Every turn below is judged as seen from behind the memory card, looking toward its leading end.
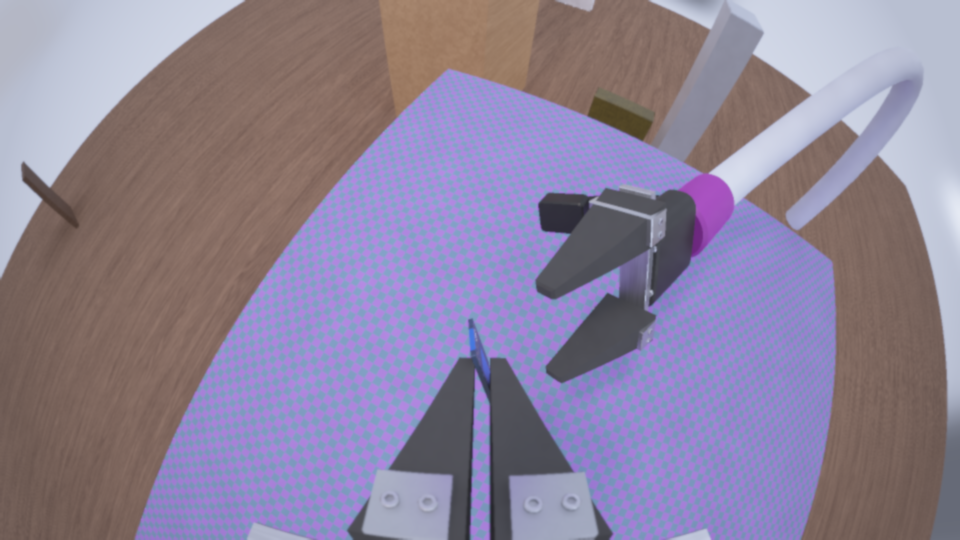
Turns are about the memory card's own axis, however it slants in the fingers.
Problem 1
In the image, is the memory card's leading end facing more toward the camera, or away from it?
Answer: Away

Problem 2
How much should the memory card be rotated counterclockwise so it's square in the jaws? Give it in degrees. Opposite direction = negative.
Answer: -18
